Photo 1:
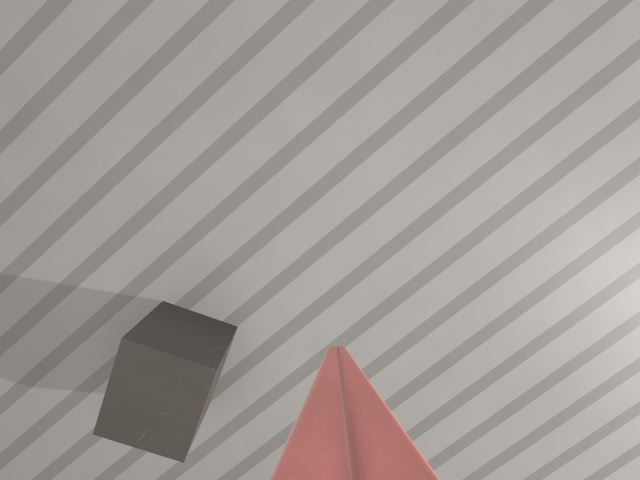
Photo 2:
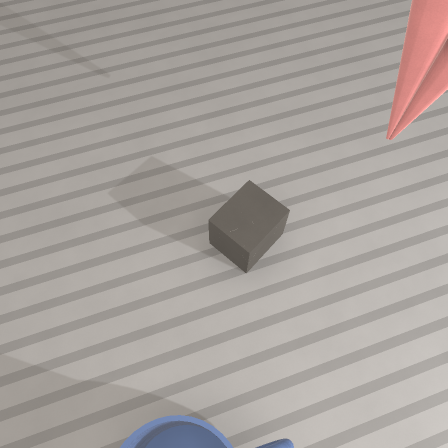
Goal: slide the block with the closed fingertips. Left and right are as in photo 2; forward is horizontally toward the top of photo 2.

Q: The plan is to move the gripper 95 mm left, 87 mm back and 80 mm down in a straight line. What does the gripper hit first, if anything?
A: Nothing
